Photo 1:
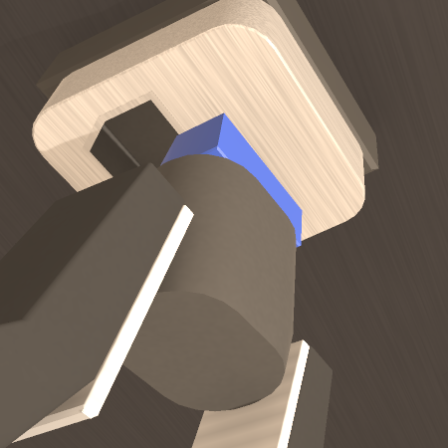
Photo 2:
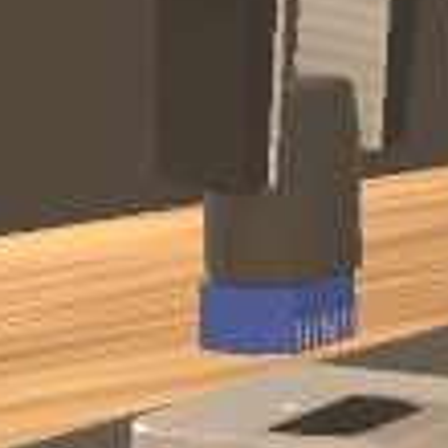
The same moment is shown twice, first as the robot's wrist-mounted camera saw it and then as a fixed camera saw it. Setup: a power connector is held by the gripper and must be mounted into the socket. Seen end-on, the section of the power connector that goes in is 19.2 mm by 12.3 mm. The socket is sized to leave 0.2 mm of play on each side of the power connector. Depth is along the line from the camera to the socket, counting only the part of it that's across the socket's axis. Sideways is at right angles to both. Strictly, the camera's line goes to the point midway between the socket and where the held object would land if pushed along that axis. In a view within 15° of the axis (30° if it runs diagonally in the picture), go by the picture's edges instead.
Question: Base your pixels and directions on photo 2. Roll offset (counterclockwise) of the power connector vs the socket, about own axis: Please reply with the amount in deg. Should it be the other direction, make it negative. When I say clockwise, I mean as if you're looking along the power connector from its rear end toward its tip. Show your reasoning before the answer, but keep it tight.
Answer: Across its tip, its midline runs from (245, 338) to (326, 346)
Matched to the socket, that would run from (246, 338) to (325, 346)
So it's rolled about 1° counterclockwise
So: 1

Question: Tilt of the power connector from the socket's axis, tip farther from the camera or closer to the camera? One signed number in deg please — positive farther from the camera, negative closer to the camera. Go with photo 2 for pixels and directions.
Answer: -2

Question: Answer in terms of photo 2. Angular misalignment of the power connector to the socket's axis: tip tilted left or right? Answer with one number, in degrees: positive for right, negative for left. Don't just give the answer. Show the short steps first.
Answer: Tip at (285, 342)
20 mm back along its center line: (282, 183)
If it were straight, that would be at (276, 184)
The difference has a component of 5.2 px right
At about 8.03 px/mm, that's 5.2 / 8.03 = 0.6 mm
Its rear end leans asin(0.6 / 20) = 2° that way, so its tip points left
So: -2

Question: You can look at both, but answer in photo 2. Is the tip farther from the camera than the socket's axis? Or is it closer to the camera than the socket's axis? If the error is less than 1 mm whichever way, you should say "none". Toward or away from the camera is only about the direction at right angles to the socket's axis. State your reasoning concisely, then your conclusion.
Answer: Photo 2: tip at (285, 342), socket at (350, 417)
Photo 1: tip at (228, 181), socket at (156, 168)
Let g be the gap along the axis, d the offset away from photo 2's camera, and s the offset to the right in photo 2
s ≈ -7.6 mm
In photo 2 it looks 9.8 mm out along the axis: 0.97 g + 0.24 d = 9.8
In photo 1 it looks 9.3 mm across the axis (right is positive): 1.0 d - 0.03 s = 9.3
Solving: g = 7.9 mm, d = 9.1 mm
So: Farther
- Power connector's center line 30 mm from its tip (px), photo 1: (202, 338)
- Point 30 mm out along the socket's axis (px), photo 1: (106, 303)
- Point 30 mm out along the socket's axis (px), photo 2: (338, 177)
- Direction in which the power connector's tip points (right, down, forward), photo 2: [0.02, 1.00, 0.07]
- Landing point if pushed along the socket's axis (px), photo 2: (288, 403)
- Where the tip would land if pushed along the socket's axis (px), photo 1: (234, 152)

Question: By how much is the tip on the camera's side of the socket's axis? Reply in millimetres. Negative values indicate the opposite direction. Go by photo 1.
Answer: 6.7

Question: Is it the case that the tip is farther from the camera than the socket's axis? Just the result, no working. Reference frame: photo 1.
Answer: No
